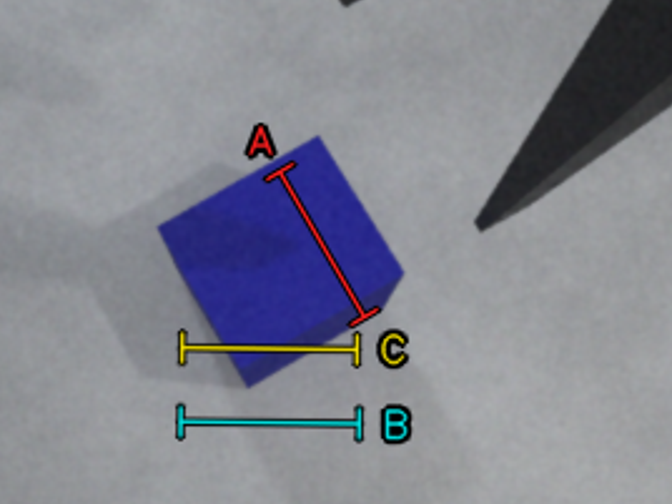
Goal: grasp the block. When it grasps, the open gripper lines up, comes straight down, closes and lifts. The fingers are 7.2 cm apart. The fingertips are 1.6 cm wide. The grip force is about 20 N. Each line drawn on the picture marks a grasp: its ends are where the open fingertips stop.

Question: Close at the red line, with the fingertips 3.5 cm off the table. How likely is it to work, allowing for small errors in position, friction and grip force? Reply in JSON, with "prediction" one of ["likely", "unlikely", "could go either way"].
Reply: {"prediction": "likely"}
